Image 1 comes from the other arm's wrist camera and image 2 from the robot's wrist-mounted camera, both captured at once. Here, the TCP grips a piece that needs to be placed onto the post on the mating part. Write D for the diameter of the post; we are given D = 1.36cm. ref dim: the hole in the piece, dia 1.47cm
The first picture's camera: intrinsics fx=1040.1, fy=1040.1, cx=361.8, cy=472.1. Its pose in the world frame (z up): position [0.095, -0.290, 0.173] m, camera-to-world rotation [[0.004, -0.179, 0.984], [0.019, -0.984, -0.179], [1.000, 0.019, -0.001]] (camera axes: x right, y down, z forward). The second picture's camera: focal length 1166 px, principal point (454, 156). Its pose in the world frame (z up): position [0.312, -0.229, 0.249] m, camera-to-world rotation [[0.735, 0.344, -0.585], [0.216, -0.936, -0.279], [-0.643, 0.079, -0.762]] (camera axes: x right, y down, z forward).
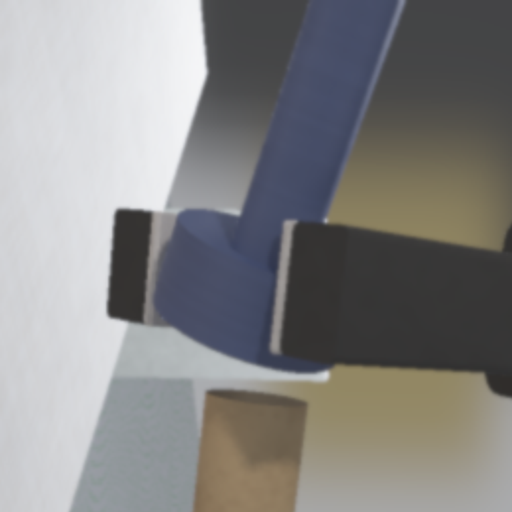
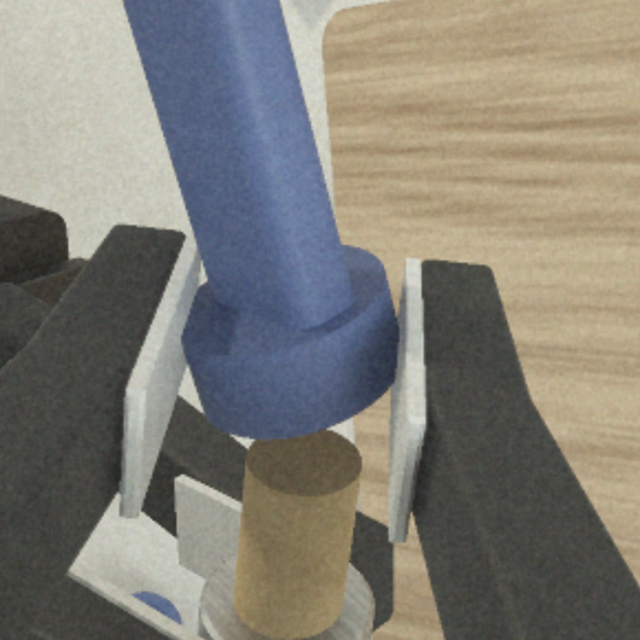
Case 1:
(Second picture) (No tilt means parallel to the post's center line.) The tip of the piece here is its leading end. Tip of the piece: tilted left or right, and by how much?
Right by 19°
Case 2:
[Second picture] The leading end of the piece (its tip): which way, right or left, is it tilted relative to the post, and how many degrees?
Right, 19°
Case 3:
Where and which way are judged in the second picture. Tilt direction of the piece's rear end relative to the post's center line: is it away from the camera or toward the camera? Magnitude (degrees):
toward, 1°
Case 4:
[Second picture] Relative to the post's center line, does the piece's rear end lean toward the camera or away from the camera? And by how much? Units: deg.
toward, 1°
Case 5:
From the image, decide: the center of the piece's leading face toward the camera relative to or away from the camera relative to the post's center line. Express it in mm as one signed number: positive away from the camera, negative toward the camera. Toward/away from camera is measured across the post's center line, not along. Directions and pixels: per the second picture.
4.1
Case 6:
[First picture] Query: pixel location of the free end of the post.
(257, 397)
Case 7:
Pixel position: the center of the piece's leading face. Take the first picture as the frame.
(245, 330)
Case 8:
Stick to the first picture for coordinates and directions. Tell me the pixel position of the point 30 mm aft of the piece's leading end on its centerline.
(327, 95)
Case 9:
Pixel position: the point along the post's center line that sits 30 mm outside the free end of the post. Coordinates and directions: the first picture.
(283, 162)
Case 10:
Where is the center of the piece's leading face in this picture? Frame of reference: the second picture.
(304, 376)
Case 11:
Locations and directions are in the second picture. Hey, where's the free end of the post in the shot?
(304, 459)
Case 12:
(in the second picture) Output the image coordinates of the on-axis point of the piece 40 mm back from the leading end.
(215, 57)
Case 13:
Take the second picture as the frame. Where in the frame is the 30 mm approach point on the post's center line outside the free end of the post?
(331, 229)
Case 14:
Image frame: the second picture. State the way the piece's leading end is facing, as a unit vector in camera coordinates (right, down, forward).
[0.18, 0.90, 0.38]
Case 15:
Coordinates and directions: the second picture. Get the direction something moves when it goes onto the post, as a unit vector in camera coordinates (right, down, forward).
[-0.14, 0.92, 0.36]
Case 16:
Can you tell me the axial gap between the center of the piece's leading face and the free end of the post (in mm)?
8.7 mm
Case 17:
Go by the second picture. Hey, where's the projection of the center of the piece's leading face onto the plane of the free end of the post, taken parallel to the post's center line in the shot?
(297, 437)
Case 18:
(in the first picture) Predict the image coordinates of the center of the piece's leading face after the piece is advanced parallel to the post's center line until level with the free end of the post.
(238, 398)
